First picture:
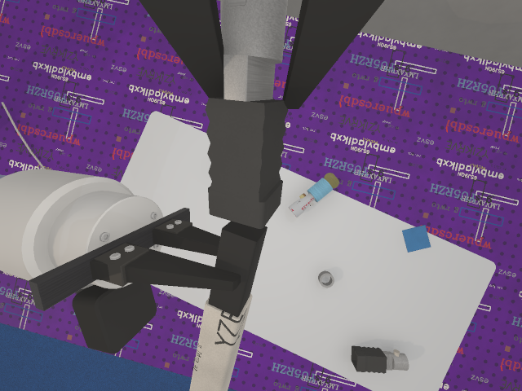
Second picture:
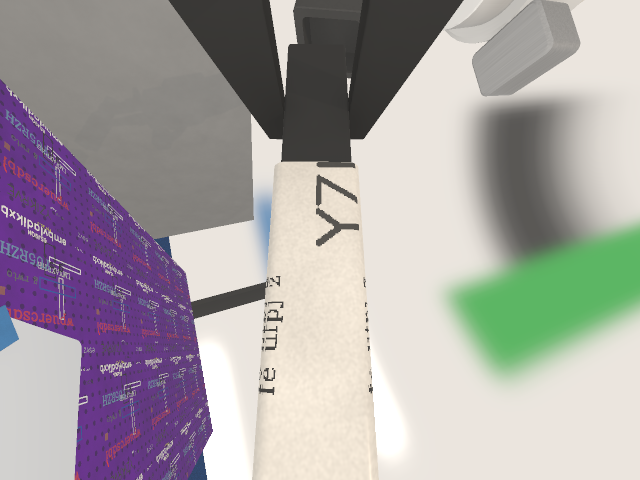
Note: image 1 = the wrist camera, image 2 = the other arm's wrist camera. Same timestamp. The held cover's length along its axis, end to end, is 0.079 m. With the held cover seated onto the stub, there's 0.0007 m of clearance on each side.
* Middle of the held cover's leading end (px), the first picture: [246, 208]
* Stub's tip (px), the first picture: [245, 227]
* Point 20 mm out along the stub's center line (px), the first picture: [254, 189]
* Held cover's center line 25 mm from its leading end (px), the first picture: [248, 154]
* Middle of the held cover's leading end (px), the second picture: [331, 47]
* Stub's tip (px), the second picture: [316, 71]
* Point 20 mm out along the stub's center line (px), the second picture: [316, 33]
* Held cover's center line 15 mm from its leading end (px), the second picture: [337, 16]
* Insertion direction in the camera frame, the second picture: [0.00, 0.93, -0.37]
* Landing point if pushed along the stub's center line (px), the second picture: [331, 71]
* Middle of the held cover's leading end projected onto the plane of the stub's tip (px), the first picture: [241, 232]
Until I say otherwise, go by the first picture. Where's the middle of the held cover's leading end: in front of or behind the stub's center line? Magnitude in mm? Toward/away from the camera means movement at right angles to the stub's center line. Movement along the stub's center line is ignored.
4.9 mm in front
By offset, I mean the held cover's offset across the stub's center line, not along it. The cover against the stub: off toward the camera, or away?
toward the camera
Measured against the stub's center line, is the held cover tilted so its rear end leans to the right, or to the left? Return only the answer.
Left
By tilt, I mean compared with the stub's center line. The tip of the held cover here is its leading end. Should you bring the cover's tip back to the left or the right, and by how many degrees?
The left, 9°
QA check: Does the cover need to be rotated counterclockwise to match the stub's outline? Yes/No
Yes
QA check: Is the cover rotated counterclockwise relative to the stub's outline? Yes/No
No
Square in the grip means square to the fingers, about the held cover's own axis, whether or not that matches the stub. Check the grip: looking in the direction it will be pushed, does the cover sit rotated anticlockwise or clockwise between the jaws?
It sits rotated clockwise between the jaws.
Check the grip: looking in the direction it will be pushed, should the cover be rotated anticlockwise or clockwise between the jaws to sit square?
It should be rotated anticlockwise between the jaws.
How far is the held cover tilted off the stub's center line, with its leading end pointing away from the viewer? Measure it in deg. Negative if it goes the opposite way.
8
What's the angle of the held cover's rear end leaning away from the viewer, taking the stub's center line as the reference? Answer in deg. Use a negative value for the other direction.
-8
